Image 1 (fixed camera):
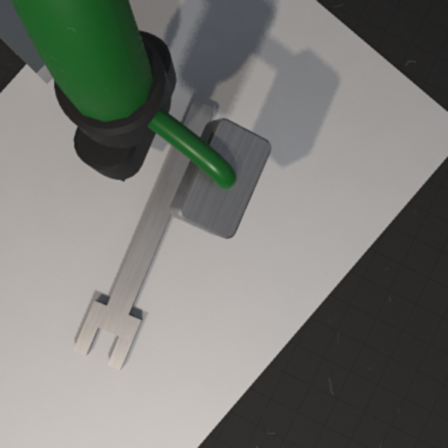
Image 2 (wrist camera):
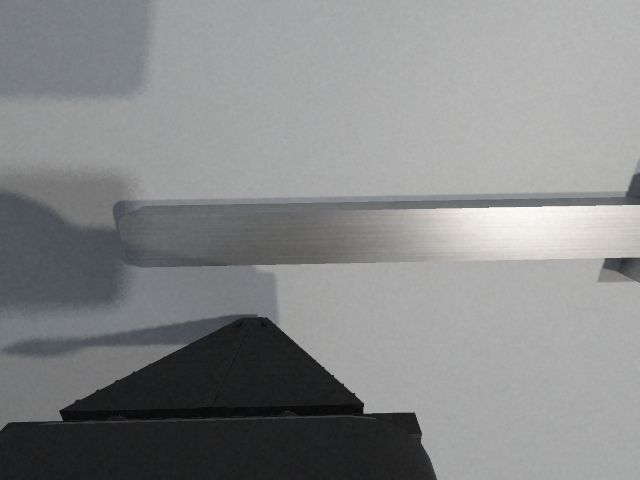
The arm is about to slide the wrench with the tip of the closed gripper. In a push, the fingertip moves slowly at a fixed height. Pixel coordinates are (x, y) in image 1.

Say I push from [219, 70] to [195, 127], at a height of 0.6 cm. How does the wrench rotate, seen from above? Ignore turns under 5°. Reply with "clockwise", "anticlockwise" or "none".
none
